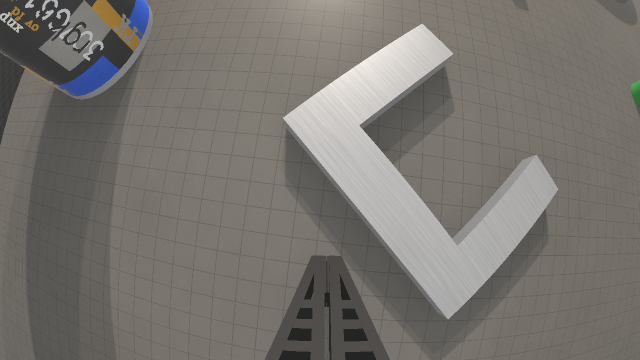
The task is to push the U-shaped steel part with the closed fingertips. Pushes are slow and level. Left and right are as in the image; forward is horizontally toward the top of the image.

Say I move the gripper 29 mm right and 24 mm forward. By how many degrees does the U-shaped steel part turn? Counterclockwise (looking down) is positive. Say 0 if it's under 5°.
0
